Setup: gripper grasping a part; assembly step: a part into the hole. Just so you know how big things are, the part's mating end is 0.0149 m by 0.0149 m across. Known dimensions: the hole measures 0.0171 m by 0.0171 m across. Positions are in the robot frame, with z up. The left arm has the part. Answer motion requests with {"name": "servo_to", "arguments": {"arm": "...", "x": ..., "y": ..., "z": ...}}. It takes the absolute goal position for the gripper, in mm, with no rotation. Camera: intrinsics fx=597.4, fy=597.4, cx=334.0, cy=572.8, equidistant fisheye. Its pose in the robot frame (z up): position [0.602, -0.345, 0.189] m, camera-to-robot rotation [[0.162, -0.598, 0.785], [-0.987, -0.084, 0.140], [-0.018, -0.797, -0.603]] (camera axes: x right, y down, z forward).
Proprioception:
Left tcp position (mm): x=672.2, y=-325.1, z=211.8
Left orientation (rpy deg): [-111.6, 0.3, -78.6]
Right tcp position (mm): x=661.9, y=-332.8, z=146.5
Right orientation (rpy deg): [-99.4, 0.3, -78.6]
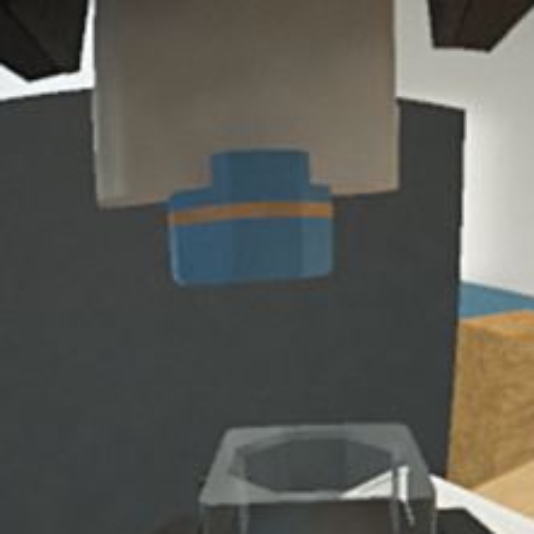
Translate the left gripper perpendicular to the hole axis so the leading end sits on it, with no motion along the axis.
{"name": "servo_to", "arguments": {"arm": "left", "x": 673.4, "y": -331.1, "z": 211.8}}
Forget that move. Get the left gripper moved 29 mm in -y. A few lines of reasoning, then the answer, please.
Now at x=672.2, y=-325.1, z=211.8
Move by x=0.0, y=-29.0, z=0.0
x: 672.2 + 0.0 = 672.2
y: -325.1 - 29.0 = -354.1
z: 211.8 + 0.0 = 211.8
Answer: {"name": "servo_to", "arguments": {"arm": "left", "x": 672.2, "y": -354.1, "z": 211.8}}
